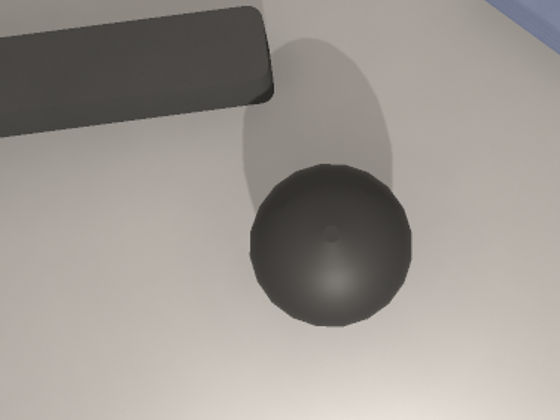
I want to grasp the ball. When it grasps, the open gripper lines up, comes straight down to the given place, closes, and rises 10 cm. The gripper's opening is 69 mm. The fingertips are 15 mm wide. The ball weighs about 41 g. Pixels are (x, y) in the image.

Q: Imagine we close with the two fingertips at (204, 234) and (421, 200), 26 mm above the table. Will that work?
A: Yes
